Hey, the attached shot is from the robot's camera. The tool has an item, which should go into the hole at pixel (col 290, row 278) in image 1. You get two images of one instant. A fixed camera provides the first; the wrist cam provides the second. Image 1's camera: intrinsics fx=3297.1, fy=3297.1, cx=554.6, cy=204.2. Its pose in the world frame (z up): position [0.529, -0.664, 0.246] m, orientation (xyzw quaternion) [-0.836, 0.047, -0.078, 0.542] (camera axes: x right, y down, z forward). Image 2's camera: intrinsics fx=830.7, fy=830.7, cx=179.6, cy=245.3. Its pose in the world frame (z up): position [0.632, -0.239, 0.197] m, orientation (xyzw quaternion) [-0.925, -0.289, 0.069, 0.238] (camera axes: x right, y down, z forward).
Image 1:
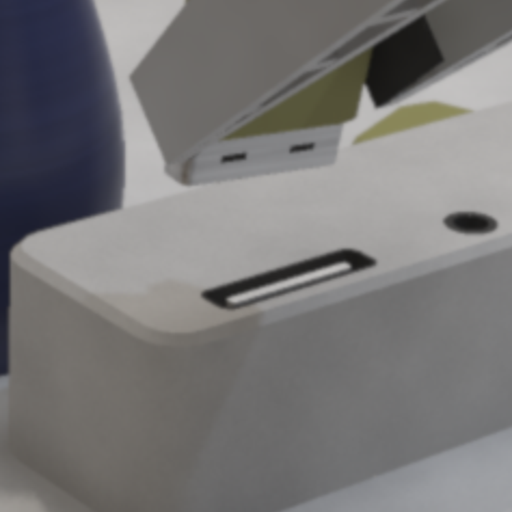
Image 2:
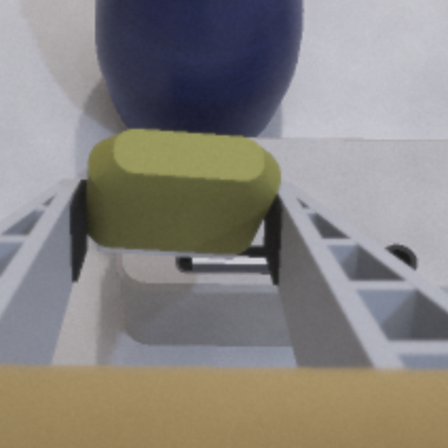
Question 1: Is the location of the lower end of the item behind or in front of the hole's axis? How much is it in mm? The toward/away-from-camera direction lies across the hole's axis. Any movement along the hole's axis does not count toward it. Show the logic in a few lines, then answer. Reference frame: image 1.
Image 1: bottom at [250, 167], hole at [290, 278]
Image 2: bottom at [166, 242], hole at [241, 259]
Let g be the gap along the axis, d the offset away from image 1's camera, and s the offset to the right in image 1
s ≈ -7.6 mm
In image 1 it looks 18.0 mm out along the axis: 0.9 g + 0.43 d = 18.0
In image 2 it looks 1.0 mm out along the axis: 0.47 g + 0.76 d - 0.45 s = 1.0
Solving: g = 30.5 mm, d = -22.1 mm
Answer: In front, 22.1 mm
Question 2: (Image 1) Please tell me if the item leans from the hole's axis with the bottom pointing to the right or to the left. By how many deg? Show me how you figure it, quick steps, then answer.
Bottom at [250, 167]
10 mm back along its center line: [262, 112]
If it were straight, that would be at [253, 111]
The difference has a component of 8.9 px to the right
At about 6.11 px/mm, that's 8.9 / 6.11 = 1.5 mm
Its top leans asin(1.5 / 10) = 9° that way, so its bottom points to the left
Answer: Left, 9°
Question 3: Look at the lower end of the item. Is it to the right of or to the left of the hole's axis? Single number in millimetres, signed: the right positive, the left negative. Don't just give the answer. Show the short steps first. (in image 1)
Bottom at [250, 167], hole at [290, 278]
Gap along the axis ≈ 30.3 mm
Pushed straight in, it lands at [243, 331]
Its miss has a component of 44.5 px to the left
Scale that way ≈ 5.82 px/mm
Offset = 44.5 / 5.82 = 7.6 mm
Answer: -7.6
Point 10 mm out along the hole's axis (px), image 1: [293, 226]
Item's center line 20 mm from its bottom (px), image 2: [176, 205]
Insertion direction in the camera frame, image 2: [-0.01, 0.48, 0.88]
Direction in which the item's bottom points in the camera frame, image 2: [-0.12, 0.39, 0.91]
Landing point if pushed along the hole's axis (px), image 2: [166, 298]
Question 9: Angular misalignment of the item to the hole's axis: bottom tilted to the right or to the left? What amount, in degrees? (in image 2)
Left, 7°
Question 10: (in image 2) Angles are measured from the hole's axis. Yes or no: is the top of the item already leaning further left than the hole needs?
no
